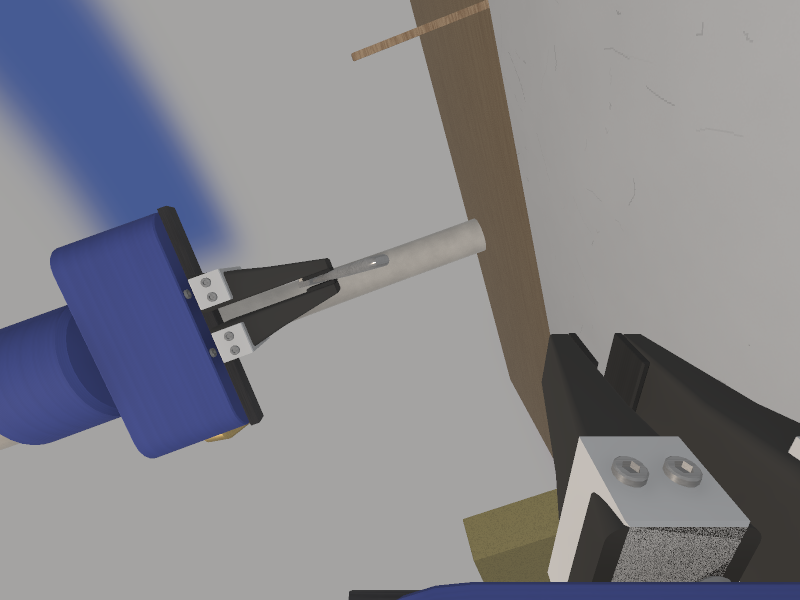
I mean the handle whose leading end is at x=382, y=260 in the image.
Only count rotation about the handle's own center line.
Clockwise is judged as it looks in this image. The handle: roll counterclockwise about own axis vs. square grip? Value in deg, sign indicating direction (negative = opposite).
-7.1

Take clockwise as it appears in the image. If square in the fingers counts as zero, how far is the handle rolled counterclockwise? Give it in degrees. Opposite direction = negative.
-7.1
